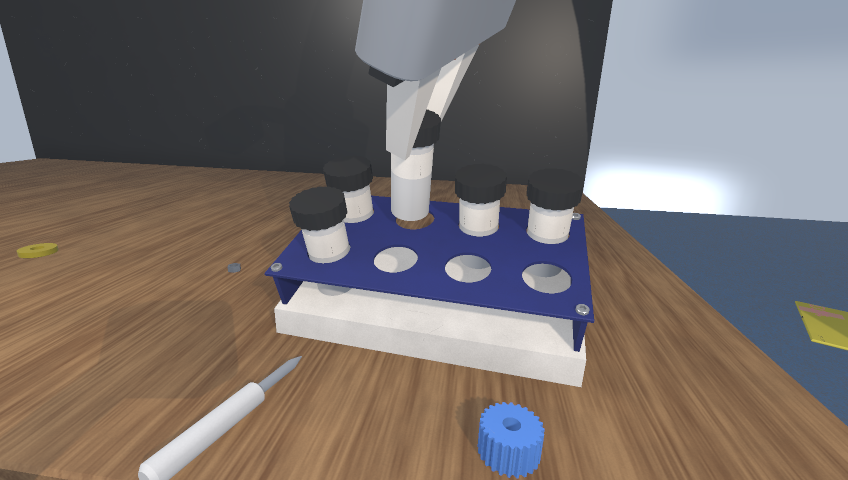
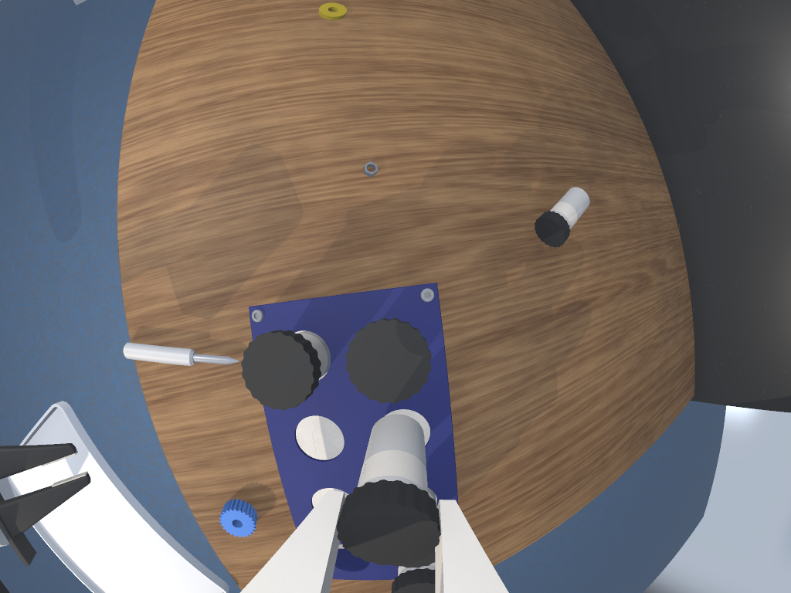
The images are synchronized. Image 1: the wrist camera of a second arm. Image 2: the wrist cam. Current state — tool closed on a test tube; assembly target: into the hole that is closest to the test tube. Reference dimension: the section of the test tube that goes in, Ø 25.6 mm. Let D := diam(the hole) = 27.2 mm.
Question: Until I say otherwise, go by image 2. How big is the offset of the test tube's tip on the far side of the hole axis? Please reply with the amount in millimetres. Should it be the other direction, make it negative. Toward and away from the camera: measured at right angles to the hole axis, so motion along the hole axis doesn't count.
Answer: -1.9
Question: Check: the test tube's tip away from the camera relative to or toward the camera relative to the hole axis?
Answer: Toward
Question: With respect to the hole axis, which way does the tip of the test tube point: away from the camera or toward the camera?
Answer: Toward
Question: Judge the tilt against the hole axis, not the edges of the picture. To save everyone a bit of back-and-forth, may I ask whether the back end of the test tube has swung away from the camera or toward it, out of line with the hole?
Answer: Away
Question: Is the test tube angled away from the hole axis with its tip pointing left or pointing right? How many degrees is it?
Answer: 0°
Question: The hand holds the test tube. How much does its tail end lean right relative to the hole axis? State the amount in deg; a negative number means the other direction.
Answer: 0
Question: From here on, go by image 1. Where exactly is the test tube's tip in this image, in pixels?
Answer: [409, 210]
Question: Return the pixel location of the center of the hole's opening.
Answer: [414, 218]
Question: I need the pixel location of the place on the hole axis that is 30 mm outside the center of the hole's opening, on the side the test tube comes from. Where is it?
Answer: [411, 179]
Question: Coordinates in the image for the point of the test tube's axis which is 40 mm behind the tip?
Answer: [412, 158]
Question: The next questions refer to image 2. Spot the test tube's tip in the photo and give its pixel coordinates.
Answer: [397, 436]
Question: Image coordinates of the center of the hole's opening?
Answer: [403, 434]
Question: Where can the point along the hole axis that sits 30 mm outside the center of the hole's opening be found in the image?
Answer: [402, 461]
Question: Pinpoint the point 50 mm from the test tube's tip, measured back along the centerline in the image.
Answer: [391, 505]
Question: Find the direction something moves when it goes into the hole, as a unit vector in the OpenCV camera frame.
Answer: [0.04, 0.03, 1.00]
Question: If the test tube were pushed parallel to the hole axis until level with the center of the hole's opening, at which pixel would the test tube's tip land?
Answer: [398, 430]
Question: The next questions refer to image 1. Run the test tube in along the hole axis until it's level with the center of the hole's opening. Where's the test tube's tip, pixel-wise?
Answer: [410, 219]
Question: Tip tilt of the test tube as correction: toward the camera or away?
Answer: As correction, the tip should be tilted 4° toward the camera.
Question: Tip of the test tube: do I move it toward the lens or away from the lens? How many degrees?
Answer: Toward the lens, 4°
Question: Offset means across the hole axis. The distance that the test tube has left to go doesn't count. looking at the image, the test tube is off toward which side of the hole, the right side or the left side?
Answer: the left side
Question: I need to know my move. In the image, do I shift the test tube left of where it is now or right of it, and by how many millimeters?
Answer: Right of it, 3.0 mm
